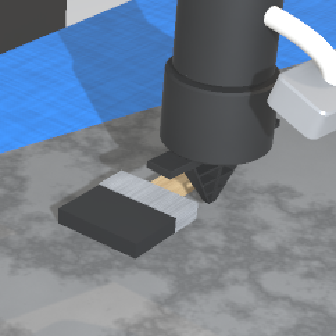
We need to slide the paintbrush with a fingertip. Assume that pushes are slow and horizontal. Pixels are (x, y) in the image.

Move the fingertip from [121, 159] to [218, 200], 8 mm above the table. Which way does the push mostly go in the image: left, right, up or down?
right

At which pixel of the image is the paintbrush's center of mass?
[154, 196]

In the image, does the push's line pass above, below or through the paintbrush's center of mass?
Above it

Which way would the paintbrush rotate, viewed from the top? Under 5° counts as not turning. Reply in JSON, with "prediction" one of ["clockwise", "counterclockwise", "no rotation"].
{"prediction": "clockwise"}
